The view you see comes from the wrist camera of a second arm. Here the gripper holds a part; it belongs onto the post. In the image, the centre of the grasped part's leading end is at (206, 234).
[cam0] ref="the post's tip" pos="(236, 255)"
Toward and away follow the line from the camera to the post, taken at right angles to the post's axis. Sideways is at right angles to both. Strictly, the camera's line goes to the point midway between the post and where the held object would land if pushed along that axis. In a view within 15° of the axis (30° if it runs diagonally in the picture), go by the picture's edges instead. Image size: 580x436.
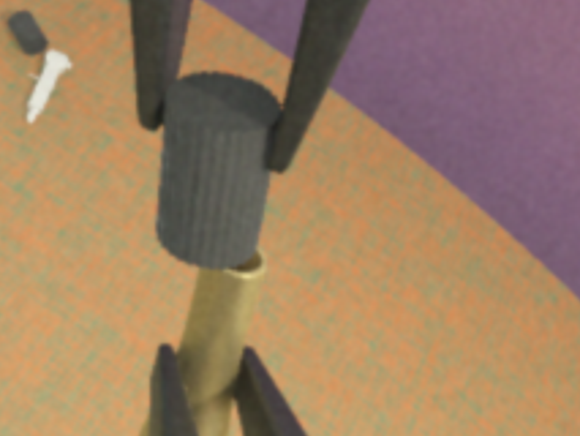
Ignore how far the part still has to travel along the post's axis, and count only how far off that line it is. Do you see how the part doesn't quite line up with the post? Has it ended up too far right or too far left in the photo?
It's ended up too far left.
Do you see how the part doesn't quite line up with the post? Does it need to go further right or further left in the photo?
It needs to go further right.
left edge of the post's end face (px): (203, 246)
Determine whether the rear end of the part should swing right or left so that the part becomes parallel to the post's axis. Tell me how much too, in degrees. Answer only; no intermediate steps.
4° right
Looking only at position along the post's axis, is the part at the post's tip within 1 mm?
no
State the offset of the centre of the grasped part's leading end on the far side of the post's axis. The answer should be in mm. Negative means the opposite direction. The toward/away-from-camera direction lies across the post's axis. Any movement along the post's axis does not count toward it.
-6.3
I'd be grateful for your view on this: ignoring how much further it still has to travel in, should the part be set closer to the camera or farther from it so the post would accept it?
farther
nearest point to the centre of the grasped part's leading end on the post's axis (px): (244, 221)
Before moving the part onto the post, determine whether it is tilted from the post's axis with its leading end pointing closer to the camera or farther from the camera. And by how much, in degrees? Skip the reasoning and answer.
6° farther
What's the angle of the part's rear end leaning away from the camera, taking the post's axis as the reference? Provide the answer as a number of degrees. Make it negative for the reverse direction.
-6
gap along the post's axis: 6.7 mm
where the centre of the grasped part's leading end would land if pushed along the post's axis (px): (198, 268)
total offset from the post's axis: 8.2 mm
